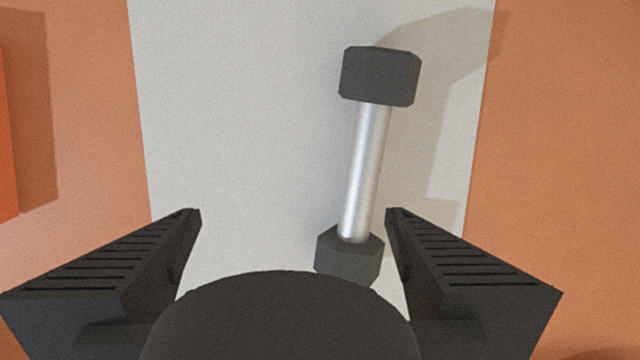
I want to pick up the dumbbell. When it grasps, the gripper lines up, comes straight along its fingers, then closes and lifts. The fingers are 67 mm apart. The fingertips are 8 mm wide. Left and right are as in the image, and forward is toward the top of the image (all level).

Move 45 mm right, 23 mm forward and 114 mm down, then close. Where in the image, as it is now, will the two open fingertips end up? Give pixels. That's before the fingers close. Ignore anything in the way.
[318, 117] and [419, 118]

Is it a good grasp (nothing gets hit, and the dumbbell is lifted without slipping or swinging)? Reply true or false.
false
